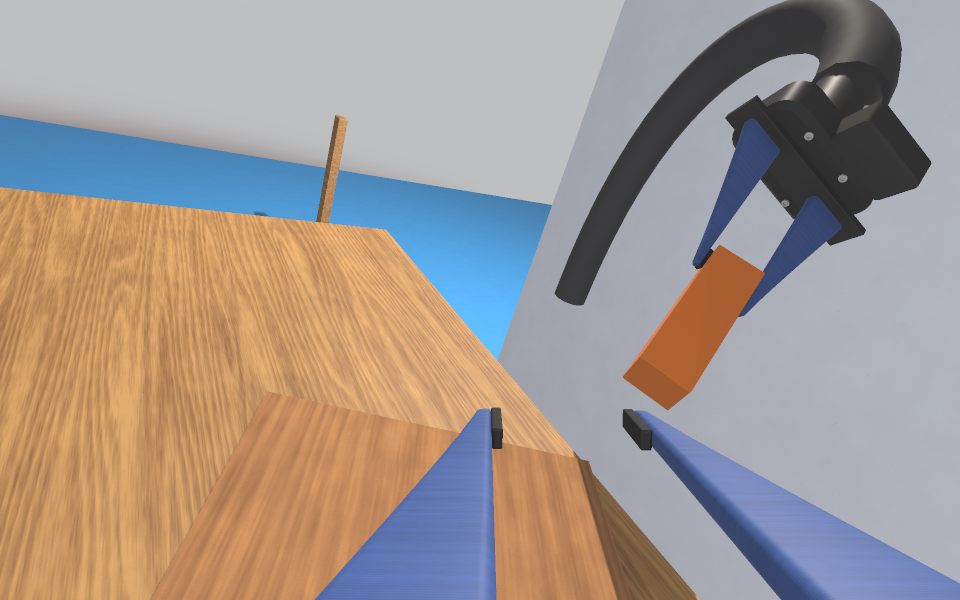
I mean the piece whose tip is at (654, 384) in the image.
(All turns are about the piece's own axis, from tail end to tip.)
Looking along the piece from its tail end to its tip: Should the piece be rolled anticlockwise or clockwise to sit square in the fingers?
Anticlockwise
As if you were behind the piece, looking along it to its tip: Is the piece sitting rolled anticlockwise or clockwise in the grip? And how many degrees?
23.0° clockwise
